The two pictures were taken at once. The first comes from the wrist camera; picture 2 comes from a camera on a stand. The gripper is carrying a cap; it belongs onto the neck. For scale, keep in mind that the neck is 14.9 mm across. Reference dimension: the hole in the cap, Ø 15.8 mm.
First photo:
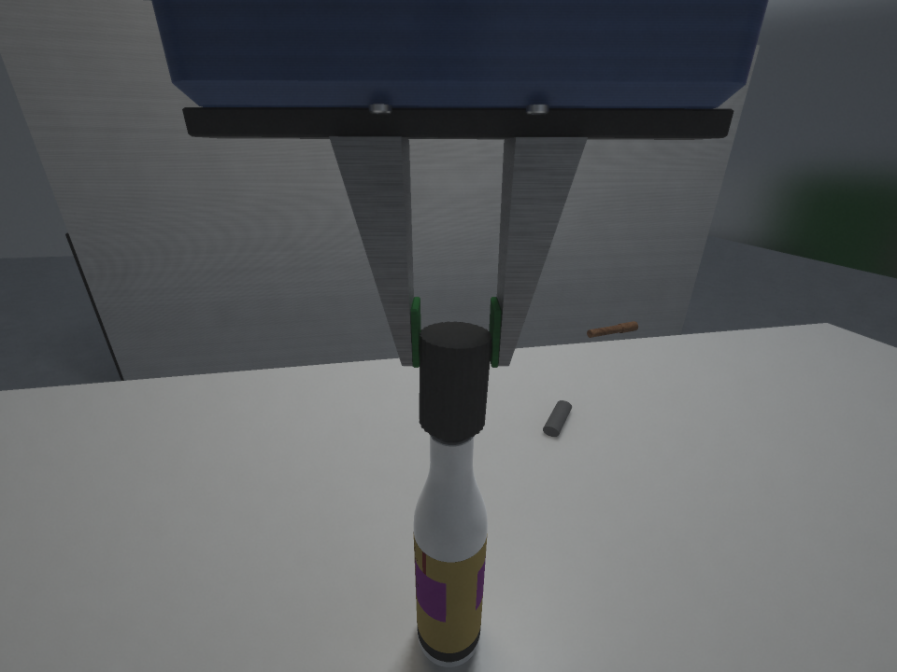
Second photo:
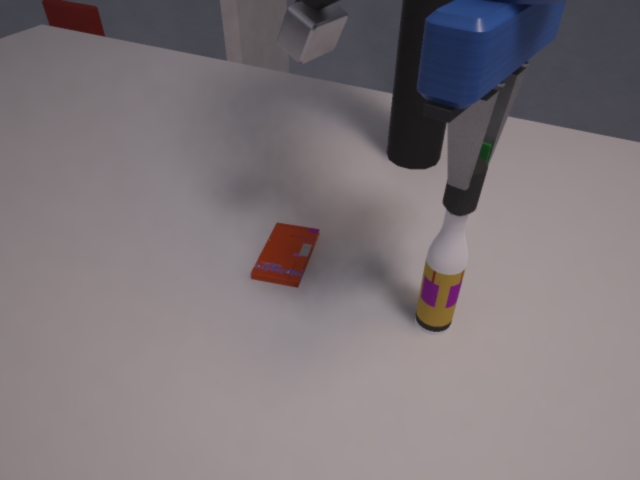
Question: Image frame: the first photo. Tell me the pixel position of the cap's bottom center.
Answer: (452, 420)

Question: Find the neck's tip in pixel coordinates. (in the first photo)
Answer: (451, 431)

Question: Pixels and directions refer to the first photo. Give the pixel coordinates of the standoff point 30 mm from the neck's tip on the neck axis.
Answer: (453, 351)

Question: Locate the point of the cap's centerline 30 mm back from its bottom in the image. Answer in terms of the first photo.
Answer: (455, 336)

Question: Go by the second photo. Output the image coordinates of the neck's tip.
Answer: (457, 209)

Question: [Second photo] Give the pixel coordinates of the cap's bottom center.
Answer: (459, 203)

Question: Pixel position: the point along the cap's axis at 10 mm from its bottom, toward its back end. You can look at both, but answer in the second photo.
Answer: (462, 191)

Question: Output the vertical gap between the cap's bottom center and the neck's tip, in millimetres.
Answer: 4.3 mm

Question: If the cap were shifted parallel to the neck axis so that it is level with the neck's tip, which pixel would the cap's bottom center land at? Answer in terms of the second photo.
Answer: (458, 209)

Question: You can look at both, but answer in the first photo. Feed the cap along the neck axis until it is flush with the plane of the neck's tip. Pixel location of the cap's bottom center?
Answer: (451, 430)

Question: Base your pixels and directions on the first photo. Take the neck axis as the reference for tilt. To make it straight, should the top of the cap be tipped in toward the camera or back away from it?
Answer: It should be tipped 2 degrees in toward the camera.
